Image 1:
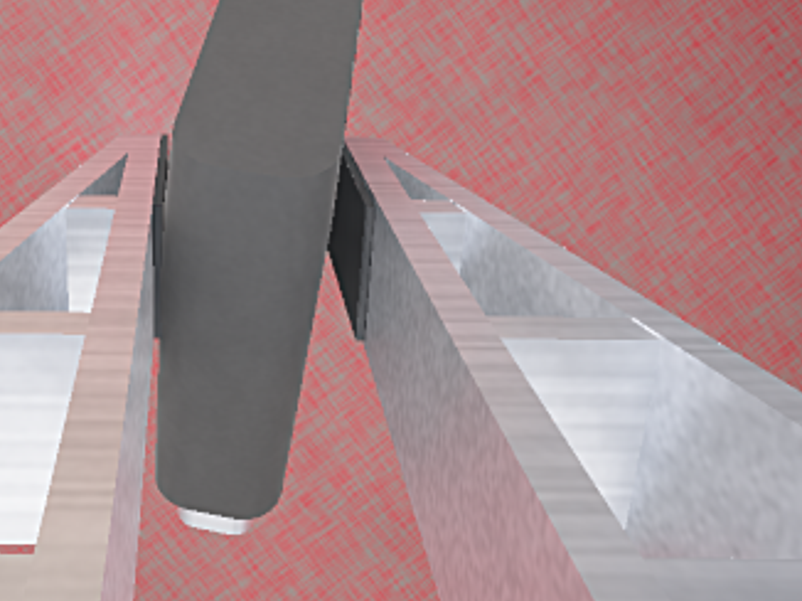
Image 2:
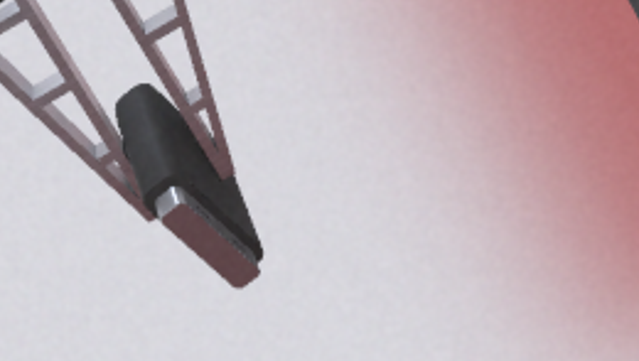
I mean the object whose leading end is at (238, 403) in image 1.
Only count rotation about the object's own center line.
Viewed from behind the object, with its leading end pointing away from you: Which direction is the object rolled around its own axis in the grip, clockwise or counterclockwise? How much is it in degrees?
clockwise, 11 degrees
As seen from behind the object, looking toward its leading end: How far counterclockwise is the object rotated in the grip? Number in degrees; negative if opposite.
-11
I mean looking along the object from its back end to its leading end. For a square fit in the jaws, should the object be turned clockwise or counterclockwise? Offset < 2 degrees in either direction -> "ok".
counterclockwise
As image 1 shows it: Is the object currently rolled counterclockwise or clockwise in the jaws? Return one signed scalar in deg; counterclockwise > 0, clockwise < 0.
-11
